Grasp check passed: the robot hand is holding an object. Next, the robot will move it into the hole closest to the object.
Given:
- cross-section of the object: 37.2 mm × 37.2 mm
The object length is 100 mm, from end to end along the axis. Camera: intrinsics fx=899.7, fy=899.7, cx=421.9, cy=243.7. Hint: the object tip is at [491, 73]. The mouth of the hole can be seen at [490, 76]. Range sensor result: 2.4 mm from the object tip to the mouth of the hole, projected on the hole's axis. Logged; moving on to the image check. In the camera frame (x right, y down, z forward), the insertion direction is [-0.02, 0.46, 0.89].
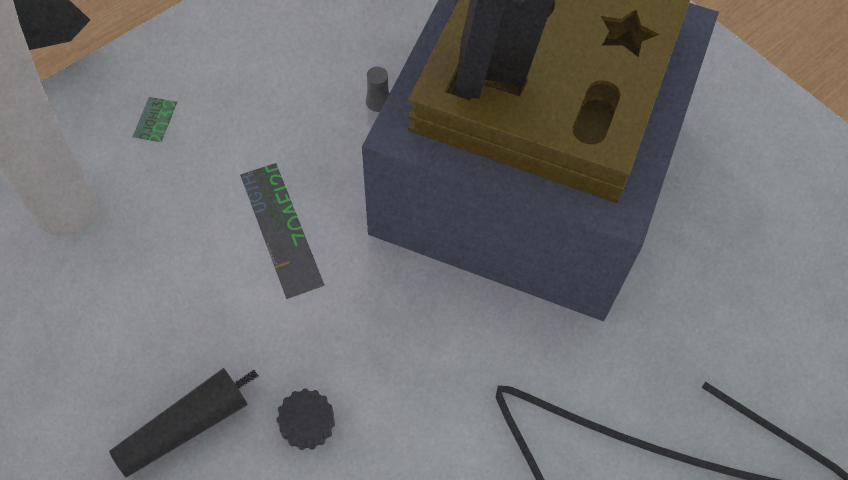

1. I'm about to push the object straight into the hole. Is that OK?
Not yet. Swing the object's top 5° left, pivoting on its lower end. Turn it 16° clockwise, as seen from its top. Then slide it straight in.
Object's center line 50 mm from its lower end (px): [507, 14]
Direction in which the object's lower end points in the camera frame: [-0.10, 0.42, 0.90]
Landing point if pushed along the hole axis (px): [490, 76]
